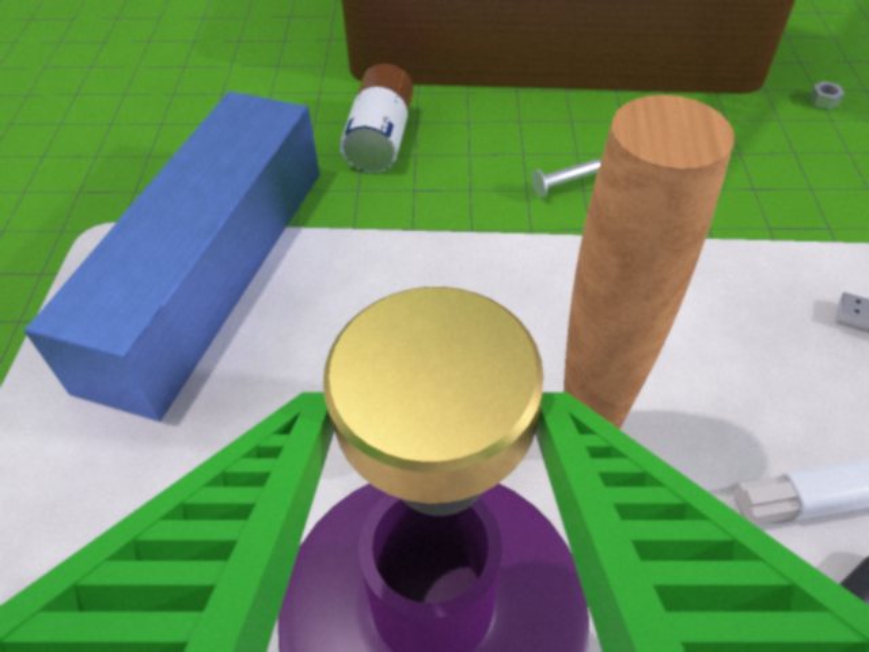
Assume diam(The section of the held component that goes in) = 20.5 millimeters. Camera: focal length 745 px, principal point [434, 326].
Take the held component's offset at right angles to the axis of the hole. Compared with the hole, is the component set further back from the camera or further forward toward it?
Further back

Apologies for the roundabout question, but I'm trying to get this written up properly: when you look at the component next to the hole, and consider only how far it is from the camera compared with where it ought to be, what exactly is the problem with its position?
It's too far from the camera

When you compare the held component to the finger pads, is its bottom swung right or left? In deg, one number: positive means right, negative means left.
2

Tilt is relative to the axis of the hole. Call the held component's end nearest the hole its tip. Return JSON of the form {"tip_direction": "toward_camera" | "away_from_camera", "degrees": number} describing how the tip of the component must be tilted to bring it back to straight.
{"tip_direction": "toward_camera", "degrees": 2}

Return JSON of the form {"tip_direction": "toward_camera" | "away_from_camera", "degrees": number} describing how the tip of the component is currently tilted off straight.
{"tip_direction": "away_from_camera", "degrees": 2}

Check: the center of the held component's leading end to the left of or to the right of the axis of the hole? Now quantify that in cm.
Right, 0.20 cm

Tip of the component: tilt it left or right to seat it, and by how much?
Left by 2°

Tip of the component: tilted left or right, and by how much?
Right by 2°

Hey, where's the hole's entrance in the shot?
[430, 544]

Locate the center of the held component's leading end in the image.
[440, 468]

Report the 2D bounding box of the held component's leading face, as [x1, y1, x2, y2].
[390, 424, 489, 515]

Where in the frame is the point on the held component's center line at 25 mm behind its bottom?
[433, 385]

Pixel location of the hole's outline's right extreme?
[488, 542]

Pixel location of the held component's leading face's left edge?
[390, 470]

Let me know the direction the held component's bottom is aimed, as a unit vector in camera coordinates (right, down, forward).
[0.04, 0.59, 0.80]

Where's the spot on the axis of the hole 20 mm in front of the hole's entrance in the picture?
[428, 493]

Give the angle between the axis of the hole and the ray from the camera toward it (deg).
23°

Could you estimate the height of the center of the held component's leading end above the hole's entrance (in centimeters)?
2.00 cm

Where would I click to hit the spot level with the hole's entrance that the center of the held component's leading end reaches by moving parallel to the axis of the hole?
[440, 520]
